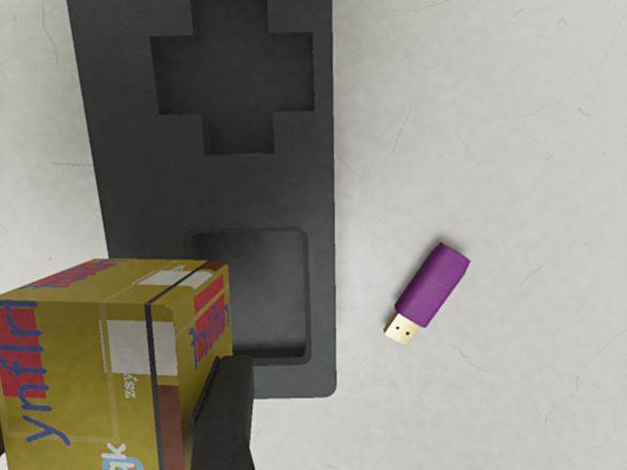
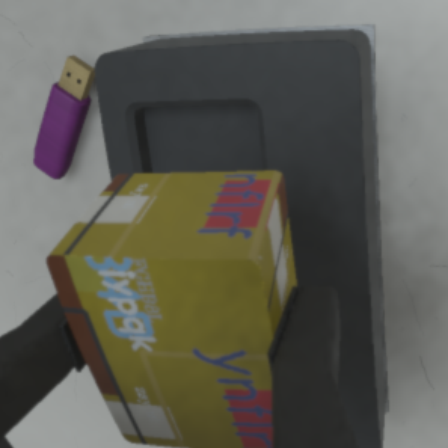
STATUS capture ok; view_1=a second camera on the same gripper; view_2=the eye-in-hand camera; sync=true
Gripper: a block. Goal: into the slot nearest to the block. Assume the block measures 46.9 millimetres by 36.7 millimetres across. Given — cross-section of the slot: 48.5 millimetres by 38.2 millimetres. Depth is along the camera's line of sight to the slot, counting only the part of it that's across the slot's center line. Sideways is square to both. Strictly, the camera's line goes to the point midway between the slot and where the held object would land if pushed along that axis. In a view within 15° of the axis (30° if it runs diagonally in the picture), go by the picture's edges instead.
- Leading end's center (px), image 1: (164, 346)
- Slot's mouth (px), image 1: (249, 300)
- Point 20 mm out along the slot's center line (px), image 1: (240, 327)
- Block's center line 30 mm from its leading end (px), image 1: (90, 417)
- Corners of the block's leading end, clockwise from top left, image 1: (88, 258), (227, 260), (236, 430), (107, 422)
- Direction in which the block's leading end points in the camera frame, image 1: [0.11, -0.18, 0.98]
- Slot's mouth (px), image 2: (199, 191)
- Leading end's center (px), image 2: (212, 270)
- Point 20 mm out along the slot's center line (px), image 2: (171, 220)
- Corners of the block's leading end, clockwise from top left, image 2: (113, 174), (283, 170), (306, 349), (161, 346)
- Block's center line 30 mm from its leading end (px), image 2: (178, 367)
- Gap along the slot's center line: 36.6 mm
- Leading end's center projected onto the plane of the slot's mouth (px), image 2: (256, 204)
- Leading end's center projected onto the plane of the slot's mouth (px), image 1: (201, 291)
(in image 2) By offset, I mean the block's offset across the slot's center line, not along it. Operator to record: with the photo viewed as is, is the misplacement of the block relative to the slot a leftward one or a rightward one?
Rightward
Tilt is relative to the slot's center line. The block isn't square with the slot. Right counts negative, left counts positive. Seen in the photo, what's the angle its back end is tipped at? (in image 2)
-8°
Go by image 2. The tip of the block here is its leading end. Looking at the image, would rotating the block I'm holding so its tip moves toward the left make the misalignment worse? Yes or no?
Yes
